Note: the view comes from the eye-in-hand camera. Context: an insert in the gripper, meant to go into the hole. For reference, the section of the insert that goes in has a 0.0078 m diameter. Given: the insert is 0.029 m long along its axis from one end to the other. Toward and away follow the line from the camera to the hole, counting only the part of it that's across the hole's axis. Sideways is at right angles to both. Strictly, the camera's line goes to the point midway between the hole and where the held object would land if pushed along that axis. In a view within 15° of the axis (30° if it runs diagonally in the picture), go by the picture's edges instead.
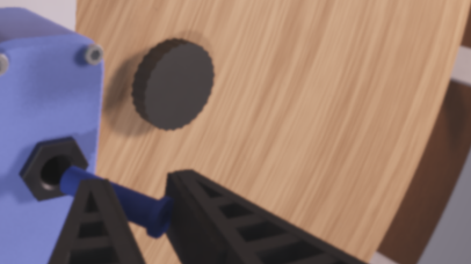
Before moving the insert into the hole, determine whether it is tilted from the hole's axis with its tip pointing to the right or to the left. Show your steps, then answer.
Tip at (69, 179)
20 mm back along its center line: (132, 206)
If it were straight, that would be at (108, 218)
The difference has a component of 26.2 px to the right
At about 4.17 px/mm, that's 26.2 / 4.17 = 6.3 mm
Its tail end leans asin(6.3 / 20) = 18° that way, so its tip points to the left
=> left
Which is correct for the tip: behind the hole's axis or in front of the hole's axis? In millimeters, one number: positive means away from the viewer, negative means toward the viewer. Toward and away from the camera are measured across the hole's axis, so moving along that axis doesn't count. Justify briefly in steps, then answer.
Tip at (69, 179), hole at (57, 172)
Gap along the axis ≈ 7.2 mm
Pushed straight in, it lands at (57, 167)
Its miss has a component of 3.1 px toward the viewer
Scale that way ≈ 2.71 px/mm
Offset = 3.1 / 2.71 = 1.1 mm
=> -1.1
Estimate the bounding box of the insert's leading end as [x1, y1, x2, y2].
[60, 166, 78, 193]
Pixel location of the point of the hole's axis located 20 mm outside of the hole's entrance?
(92, 208)
